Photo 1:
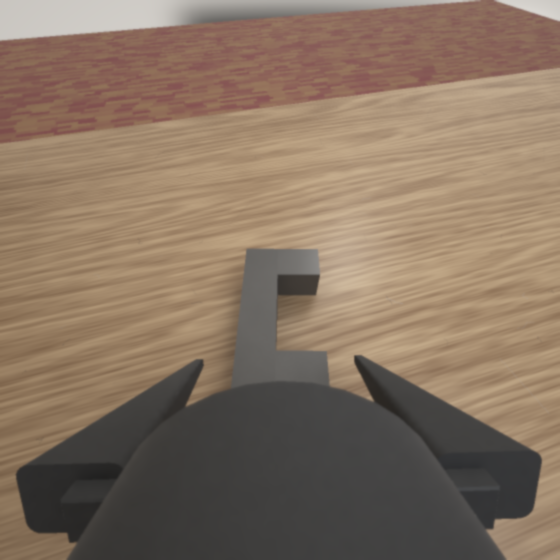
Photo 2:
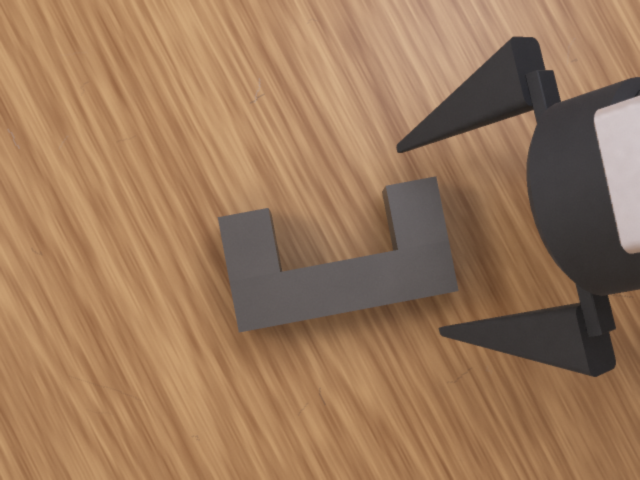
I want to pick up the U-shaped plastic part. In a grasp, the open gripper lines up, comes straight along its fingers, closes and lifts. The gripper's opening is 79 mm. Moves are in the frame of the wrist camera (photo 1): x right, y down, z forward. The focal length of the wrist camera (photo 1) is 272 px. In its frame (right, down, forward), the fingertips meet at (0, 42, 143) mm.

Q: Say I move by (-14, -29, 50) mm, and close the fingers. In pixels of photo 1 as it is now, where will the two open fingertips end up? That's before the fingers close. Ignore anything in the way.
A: (204, 299) and (315, 297)

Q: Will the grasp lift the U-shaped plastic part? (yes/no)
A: yes

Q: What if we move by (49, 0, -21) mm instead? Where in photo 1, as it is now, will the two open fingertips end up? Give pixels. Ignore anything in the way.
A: (301, 376) and (476, 372)

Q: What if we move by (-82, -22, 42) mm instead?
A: (99, 311) and (216, 308)

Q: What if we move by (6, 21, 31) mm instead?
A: (226, 379) and (349, 376)
